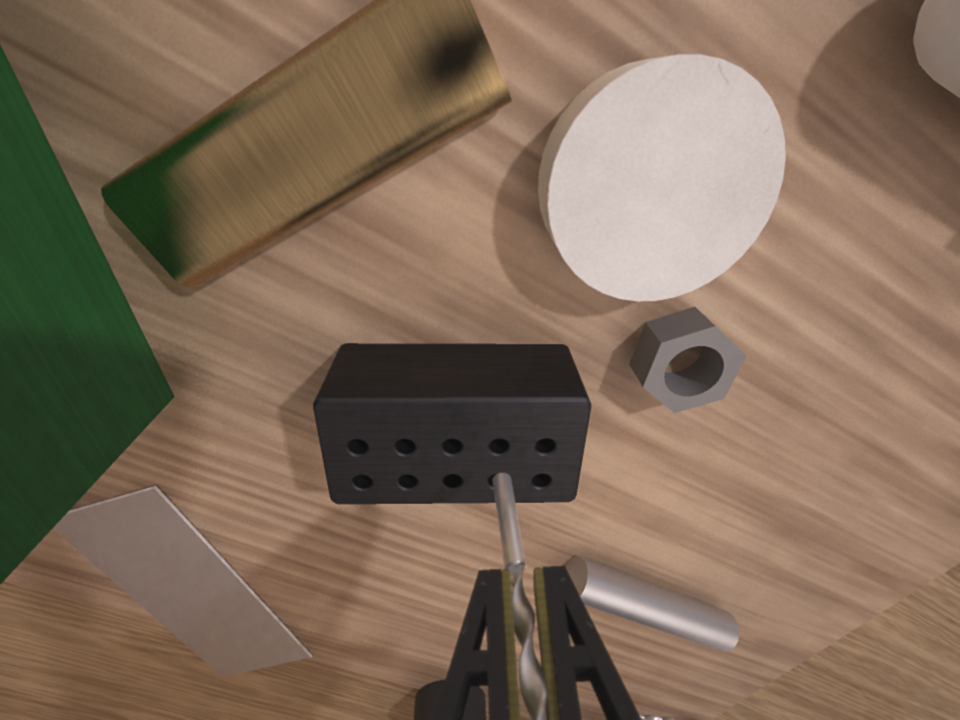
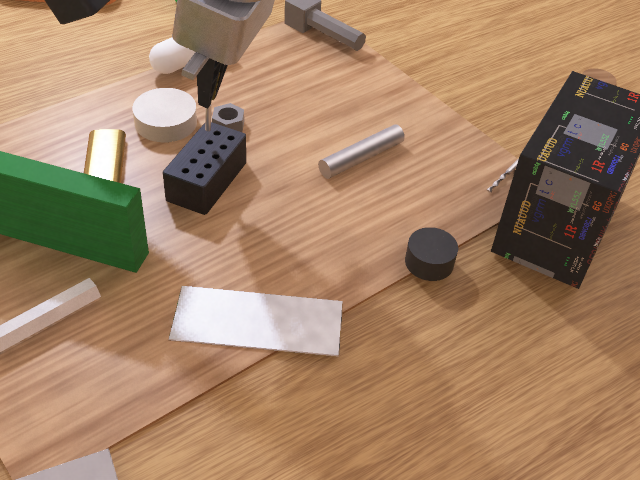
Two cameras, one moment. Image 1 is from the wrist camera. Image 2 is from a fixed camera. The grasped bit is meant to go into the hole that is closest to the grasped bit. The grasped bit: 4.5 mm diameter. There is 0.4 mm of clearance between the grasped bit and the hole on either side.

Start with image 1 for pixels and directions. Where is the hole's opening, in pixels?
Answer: (499, 447)
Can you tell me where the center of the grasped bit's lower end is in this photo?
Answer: (501, 478)
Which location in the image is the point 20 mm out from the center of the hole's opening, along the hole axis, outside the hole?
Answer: (504, 504)
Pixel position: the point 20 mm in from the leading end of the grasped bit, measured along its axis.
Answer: (512, 548)
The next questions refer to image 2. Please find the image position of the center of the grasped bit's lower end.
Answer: (208, 130)
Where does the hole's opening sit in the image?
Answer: (209, 142)
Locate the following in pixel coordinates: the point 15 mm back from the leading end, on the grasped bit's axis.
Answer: (208, 114)
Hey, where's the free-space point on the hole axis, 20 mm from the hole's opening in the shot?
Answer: (208, 122)
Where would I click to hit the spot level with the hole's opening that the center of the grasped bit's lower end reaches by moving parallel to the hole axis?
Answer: (208, 142)
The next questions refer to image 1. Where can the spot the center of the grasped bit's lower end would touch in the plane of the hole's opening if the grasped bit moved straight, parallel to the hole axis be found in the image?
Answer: (498, 445)
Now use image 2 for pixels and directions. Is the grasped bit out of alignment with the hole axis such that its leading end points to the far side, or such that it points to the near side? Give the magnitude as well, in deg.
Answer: 1° to the near side
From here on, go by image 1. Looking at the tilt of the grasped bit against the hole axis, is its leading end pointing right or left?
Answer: left
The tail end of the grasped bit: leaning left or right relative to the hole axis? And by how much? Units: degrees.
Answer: 2° right
